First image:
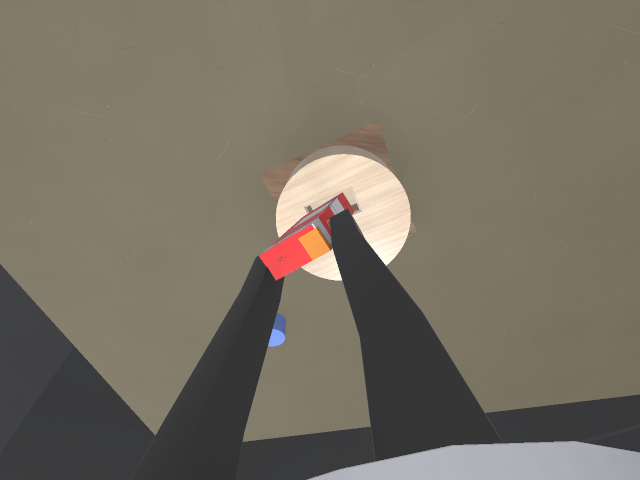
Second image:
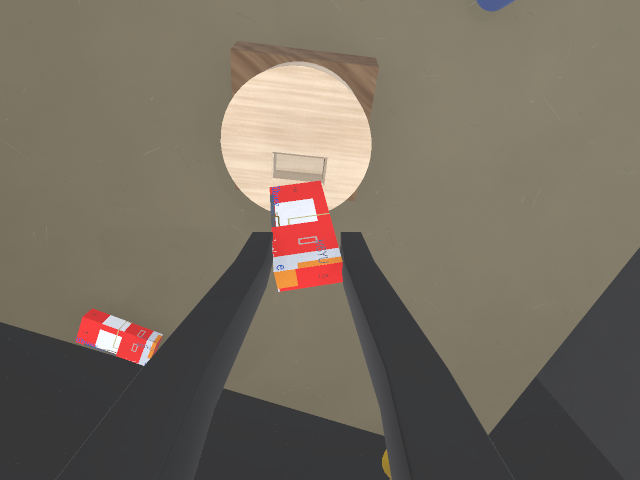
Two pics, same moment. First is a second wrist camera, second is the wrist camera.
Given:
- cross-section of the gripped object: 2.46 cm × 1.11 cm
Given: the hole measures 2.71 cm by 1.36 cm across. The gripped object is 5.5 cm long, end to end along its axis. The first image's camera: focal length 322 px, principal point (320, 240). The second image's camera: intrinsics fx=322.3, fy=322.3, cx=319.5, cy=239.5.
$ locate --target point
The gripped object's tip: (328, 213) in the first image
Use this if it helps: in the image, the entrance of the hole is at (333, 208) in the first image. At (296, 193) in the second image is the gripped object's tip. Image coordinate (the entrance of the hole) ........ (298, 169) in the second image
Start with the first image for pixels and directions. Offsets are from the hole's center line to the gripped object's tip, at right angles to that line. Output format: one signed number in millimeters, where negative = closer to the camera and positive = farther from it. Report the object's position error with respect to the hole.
-4
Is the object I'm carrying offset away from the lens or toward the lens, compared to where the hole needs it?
It's offset toward the lens.
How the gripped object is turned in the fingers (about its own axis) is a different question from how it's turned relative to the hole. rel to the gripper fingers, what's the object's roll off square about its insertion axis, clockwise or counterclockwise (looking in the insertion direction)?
counterclockwise
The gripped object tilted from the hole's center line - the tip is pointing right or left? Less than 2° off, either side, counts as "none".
right
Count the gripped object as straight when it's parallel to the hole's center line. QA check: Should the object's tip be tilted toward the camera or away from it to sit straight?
The tip should be tilted 5° toward the camera.
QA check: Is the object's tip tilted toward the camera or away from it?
The tip is tilted 5° away from the camera.
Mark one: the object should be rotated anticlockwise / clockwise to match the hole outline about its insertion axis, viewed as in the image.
clockwise
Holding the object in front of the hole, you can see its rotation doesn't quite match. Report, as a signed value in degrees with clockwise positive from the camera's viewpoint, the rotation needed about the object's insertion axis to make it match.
+10 degrees
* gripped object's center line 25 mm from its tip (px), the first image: (315, 228)
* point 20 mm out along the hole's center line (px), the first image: (333, 221)
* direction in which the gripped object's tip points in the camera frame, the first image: [0.24, -0.33, 0.91]
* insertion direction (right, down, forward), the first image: [0.03, -0.41, 0.91]
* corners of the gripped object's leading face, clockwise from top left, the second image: (269, 187), (320, 180), (321, 199), (273, 206)
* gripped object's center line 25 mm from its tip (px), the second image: (301, 225)
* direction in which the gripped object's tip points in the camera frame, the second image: [-0.14, -0.66, 0.74]
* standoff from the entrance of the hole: 21 mm
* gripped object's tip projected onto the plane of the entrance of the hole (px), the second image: (299, 178)
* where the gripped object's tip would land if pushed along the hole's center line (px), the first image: (328, 201)
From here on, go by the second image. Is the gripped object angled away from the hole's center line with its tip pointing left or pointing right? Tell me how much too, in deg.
10° left
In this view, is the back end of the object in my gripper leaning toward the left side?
No
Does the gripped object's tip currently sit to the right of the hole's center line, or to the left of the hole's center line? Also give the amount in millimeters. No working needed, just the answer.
1 mm right
